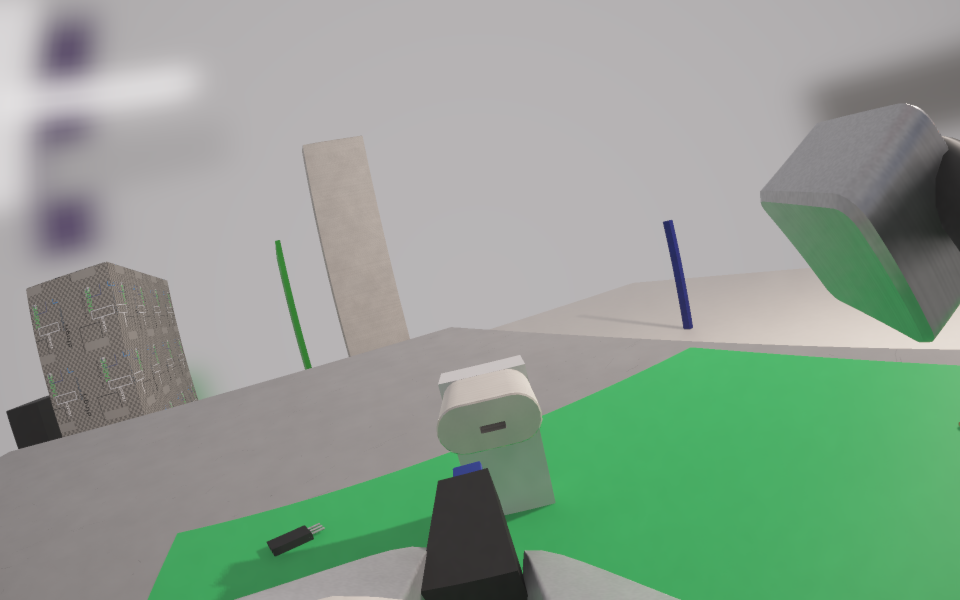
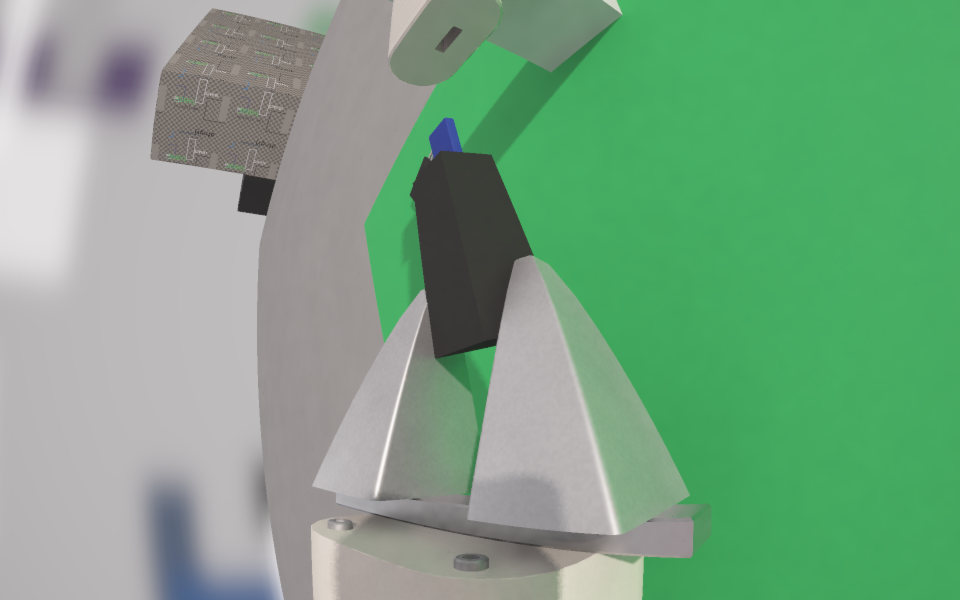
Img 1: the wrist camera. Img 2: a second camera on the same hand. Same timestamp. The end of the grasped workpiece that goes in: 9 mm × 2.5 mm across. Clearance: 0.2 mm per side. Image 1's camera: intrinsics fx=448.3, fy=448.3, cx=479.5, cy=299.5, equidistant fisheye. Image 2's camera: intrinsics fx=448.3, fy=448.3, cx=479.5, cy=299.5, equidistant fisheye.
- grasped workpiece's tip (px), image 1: (467, 467)
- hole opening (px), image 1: (493, 427)
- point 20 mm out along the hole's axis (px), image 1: (495, 449)
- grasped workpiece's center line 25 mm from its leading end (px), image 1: (472, 521)
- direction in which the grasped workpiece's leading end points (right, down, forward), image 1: [-0.08, -0.28, 0.96]
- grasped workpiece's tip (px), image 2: (440, 127)
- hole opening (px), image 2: (448, 39)
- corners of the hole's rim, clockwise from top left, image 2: (453, 25), (463, 30), (443, 53), (434, 49)
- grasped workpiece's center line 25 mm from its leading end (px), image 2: (464, 219)
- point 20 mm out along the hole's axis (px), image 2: (450, 95)
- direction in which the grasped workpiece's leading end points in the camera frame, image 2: [-0.24, -0.96, 0.16]
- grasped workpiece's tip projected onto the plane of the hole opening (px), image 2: (439, 67)
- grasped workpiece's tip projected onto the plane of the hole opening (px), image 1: (468, 441)

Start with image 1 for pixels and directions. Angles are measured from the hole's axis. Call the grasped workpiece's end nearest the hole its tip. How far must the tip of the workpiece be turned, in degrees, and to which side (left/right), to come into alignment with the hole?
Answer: 3 degrees, right

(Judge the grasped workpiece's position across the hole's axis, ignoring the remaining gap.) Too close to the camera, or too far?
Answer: Too far.

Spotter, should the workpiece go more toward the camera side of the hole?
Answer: Yes

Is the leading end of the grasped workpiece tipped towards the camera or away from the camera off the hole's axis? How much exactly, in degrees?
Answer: 12° towards

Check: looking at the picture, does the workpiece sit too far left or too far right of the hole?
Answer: Too far left

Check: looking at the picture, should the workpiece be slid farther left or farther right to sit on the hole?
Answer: Farther right

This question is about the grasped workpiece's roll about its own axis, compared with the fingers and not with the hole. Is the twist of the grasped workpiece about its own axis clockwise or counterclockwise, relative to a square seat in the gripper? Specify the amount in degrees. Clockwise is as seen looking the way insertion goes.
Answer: 17° counterclockwise

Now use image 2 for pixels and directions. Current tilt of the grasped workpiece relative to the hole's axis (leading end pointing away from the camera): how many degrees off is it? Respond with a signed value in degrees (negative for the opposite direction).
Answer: -6

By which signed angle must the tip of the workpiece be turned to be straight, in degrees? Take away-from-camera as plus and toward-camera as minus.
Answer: +6°

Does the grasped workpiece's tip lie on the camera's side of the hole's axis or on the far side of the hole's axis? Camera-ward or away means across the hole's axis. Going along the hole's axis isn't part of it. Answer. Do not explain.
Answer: far side

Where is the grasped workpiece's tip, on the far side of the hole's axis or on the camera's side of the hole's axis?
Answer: far side
